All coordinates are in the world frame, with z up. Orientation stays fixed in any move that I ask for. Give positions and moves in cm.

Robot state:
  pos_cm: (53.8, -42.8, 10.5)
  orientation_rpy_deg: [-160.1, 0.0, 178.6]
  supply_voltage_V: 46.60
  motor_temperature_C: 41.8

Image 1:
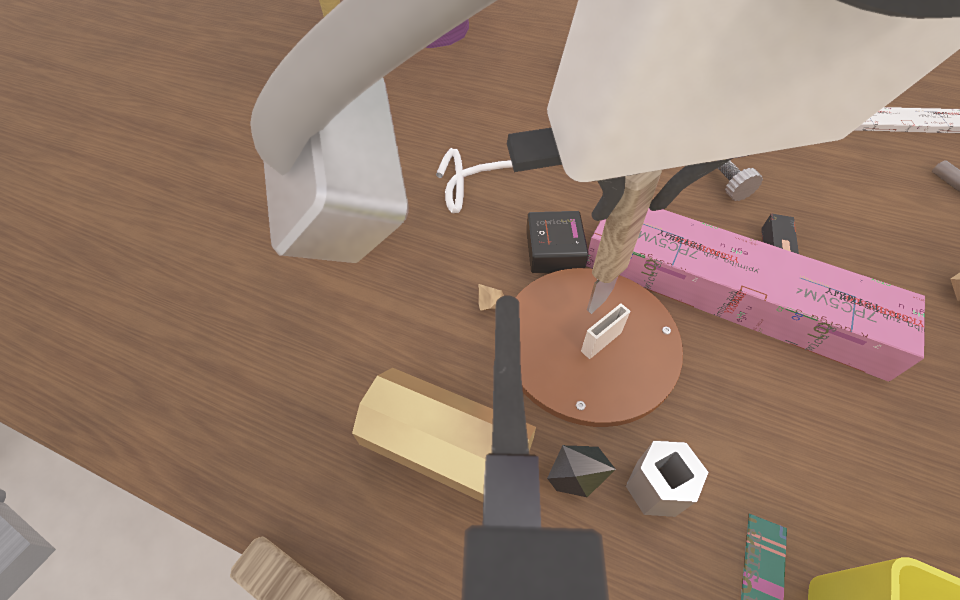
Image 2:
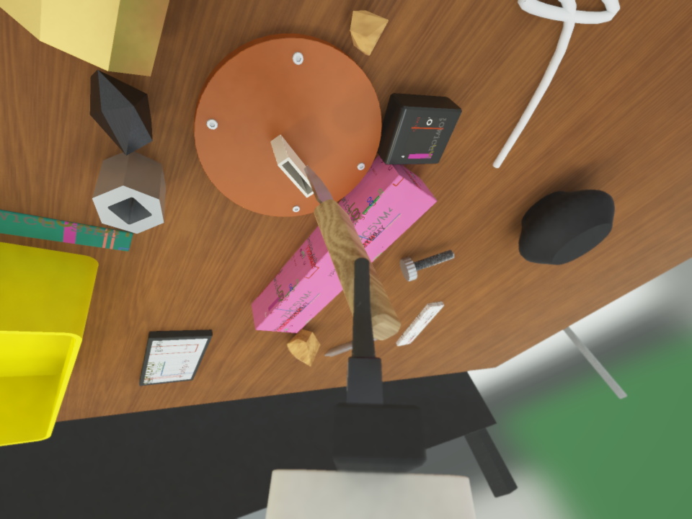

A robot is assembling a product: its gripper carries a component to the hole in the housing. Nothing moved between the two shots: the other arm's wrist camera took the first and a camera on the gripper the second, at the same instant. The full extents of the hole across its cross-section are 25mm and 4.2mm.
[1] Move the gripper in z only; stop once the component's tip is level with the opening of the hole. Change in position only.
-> (0.0, 0.0, -0.3)
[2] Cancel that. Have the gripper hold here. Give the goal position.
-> (53.8, -42.8, 10.5)
